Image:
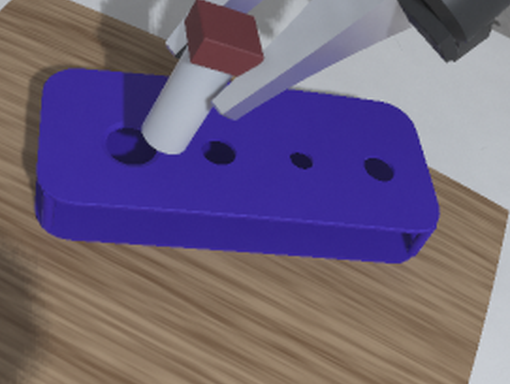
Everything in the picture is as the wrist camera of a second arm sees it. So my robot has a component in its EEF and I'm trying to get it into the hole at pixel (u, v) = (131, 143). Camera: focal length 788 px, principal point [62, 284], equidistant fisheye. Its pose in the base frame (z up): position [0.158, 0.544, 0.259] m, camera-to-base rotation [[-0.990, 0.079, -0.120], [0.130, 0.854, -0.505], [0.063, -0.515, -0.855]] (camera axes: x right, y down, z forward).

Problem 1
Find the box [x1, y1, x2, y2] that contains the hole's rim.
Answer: [106, 124, 157, 163]
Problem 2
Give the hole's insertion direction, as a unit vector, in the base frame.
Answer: [0.00, 0.00, -1.00]
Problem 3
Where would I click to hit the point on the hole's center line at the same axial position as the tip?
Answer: [137, 115]
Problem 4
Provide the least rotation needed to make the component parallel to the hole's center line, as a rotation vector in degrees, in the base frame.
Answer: [1, 14, 0]
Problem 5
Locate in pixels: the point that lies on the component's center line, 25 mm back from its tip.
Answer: [192, 90]
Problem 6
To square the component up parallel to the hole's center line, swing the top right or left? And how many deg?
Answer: 13° left
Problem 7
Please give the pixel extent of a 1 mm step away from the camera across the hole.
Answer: 1.9
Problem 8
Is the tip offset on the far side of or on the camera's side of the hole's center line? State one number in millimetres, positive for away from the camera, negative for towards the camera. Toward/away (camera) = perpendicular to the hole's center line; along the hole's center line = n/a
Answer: -7.1
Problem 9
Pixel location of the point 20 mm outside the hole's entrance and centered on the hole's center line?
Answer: [138, 109]
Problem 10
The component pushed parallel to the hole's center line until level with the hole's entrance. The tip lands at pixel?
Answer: [157, 163]
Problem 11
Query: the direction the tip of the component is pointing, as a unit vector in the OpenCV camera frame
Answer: [-0.30, 0.51, 0.81]
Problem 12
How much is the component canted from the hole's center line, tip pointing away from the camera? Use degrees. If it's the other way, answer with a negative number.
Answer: -4
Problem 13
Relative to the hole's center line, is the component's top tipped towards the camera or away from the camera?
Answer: away
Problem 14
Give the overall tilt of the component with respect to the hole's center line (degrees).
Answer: 14
